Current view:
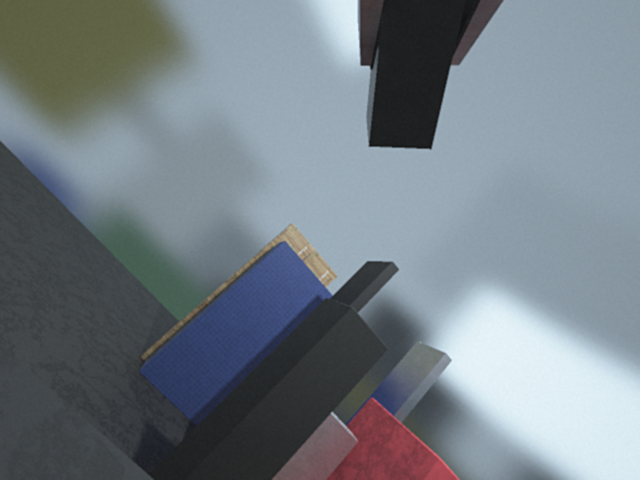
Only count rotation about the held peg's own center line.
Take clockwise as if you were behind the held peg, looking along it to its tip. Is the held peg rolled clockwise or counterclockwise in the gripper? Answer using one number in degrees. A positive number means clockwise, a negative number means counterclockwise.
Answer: 5

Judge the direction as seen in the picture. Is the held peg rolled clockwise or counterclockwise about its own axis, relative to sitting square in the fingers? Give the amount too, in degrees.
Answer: 5° clockwise
